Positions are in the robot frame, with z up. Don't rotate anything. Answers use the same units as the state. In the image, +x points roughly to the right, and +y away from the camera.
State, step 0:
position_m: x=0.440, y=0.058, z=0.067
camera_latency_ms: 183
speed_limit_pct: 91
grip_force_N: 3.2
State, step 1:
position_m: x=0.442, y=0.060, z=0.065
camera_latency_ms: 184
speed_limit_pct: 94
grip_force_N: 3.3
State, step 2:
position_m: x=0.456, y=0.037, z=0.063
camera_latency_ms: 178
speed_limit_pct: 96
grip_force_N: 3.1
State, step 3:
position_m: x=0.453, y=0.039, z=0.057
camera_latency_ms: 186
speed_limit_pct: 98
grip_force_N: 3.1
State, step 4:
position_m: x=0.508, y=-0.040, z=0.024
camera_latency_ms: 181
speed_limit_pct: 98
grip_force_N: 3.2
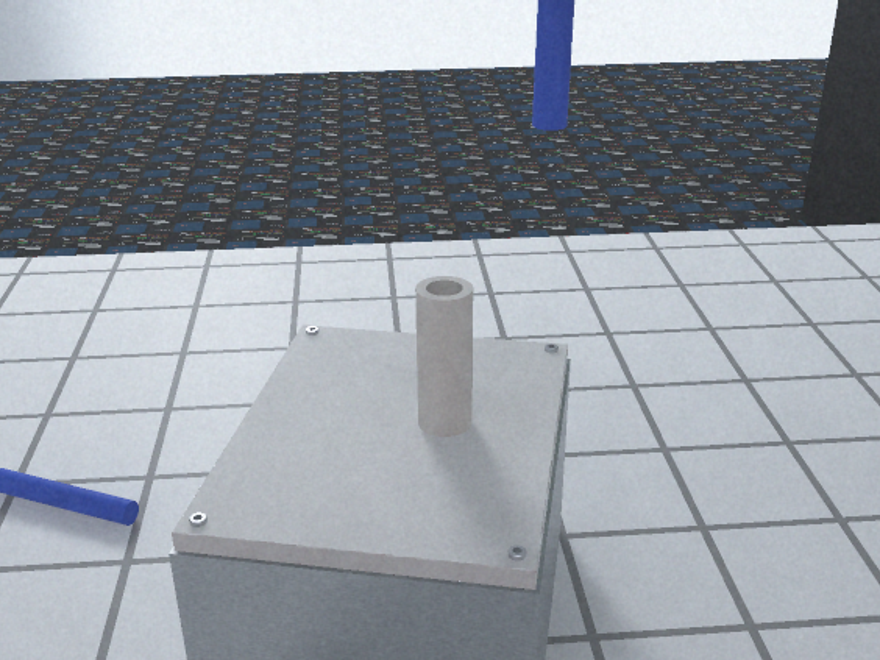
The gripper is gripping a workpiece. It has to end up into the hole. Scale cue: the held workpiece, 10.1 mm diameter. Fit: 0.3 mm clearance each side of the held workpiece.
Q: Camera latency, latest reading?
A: 181 ms
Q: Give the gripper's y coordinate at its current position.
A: -0.040
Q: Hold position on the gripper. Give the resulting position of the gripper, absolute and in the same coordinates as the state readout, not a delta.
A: x=0.508, y=-0.040, z=0.024
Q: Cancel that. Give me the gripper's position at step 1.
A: x=0.442, y=0.060, z=0.065
